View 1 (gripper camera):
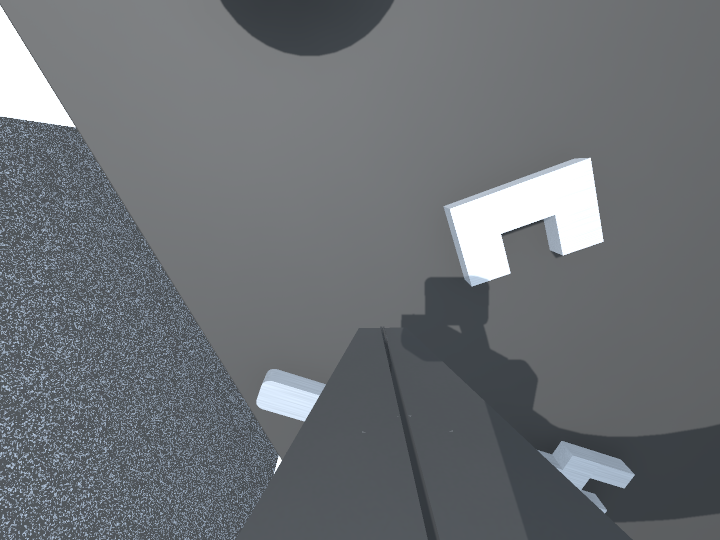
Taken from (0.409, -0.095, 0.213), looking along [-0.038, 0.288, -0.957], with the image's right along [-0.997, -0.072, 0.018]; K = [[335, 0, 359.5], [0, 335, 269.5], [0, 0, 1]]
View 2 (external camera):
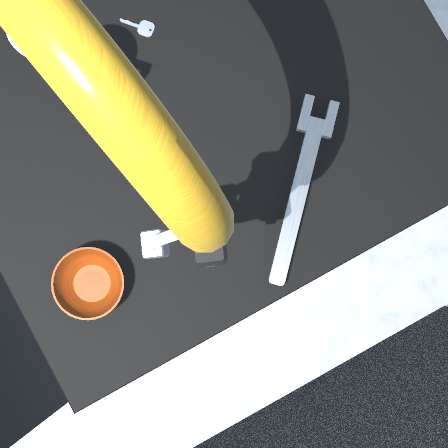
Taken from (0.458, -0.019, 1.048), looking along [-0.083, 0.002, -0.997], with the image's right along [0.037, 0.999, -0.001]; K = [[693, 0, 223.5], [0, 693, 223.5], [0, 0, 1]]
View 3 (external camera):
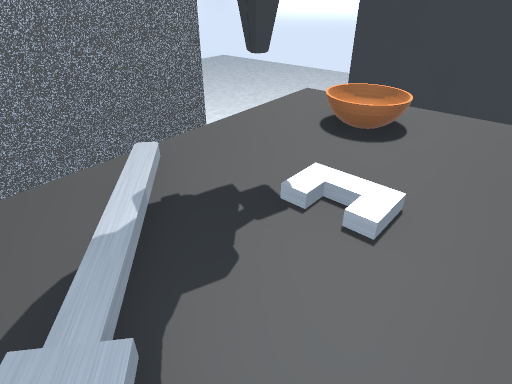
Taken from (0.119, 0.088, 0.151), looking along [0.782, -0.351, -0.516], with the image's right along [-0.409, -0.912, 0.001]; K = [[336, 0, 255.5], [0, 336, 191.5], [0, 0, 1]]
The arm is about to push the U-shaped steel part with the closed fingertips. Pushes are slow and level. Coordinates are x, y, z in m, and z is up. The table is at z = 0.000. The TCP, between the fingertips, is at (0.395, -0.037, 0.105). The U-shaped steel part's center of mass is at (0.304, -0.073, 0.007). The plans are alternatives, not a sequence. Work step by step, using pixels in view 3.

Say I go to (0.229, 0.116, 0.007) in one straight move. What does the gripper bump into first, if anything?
Path of the gripper's tip: (257, 52) to (96, 366)
Height above the table: 0.105 m to 0.007 m
After 0.229 m, a finger hits the wrench at (105, 320).
Answer: The wrench

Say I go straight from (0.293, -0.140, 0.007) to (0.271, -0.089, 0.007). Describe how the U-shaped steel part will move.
Center of mass: (342, 194)
Path: (414, 183) to (386, 210)
Looking along the push, its line passes 0.036 m left of the center of mass.
Pushing on the left turns it clockwise.
Answer: It slides, and turns clockwise by about 25° (seen from above).

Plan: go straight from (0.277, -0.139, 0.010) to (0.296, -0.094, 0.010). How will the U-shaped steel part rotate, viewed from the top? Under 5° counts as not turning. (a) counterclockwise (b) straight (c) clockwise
Center of mass: (342, 194)
Path: (429, 190) to (370, 190)
Looking along the push, its line passes 0.001 m right of the center of mass.
The fingertip meets that side 47° from head-on, so it slides along it, and the force ends up left of the center of mass.
That turns it clockwise.
Answer: c

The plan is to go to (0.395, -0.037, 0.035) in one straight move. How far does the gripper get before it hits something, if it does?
Path of the gripper's tip: (257, 52) to (257, 132)
Height above the table: 0.105 m to 0.035 m
Nothing is in the way.
Answer: All the way

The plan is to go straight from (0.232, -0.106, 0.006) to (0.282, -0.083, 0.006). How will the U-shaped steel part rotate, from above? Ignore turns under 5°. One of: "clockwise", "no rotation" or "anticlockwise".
Center of mass: (342, 194)
Path: (446, 235) to (370, 206)
The line of the push goes through the center of mass.
That leaves almost no lever to turn it.
Answer: no rotation

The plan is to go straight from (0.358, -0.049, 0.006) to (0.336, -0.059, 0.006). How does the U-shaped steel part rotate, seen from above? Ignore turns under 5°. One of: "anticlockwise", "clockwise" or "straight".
Center of mass: (342, 194)
Path: (285, 172) to (307, 181)
The line of the push goes through the center of mass.
That leaves almost no lever to turn it.
Answer: straight
